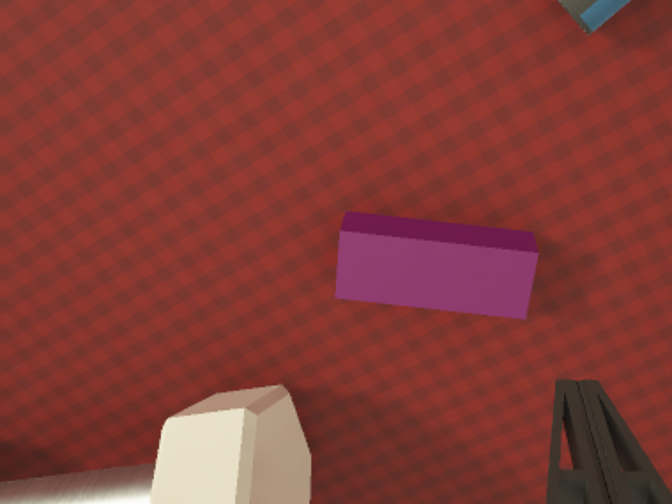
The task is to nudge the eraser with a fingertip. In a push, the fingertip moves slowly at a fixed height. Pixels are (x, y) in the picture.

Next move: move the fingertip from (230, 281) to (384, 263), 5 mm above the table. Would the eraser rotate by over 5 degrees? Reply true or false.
false
